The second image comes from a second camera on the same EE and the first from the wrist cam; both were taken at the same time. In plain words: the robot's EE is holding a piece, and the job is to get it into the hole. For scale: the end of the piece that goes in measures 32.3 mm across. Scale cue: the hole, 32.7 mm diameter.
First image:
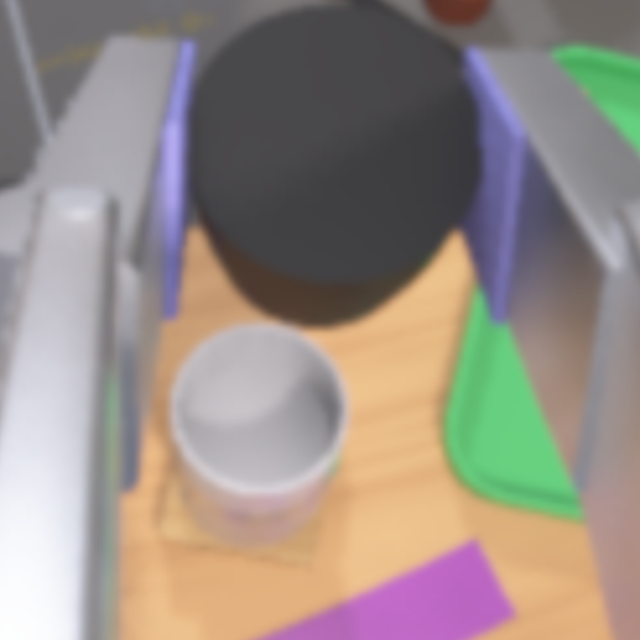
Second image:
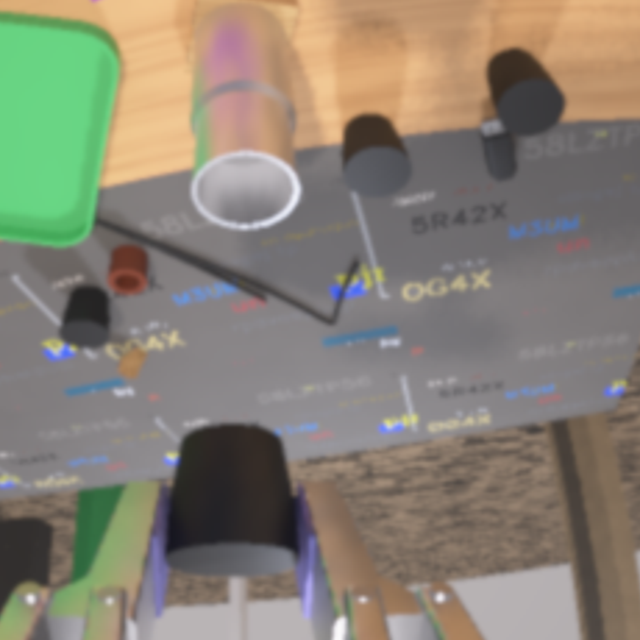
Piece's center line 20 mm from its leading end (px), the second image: (232,517)
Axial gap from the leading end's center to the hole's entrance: 88.4 mm
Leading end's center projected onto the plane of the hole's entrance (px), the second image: (229,204)
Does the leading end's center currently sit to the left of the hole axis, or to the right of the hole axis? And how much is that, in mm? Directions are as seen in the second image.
5.3 mm left
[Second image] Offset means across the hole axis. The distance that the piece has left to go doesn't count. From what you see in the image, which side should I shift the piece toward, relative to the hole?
The right
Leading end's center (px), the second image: (231,445)
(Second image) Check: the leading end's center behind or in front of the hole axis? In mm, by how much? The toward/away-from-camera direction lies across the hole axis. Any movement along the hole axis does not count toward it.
6.1 mm behind
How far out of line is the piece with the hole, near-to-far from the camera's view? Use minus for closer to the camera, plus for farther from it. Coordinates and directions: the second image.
+6.1 mm
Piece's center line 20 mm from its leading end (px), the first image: (328,176)
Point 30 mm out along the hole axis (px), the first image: (264,374)
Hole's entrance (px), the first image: (260,407)
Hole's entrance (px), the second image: (245,191)
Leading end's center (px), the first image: (316,232)
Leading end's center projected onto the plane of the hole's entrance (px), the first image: (286,378)
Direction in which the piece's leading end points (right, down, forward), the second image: [0.00, -0.89, 0.45]
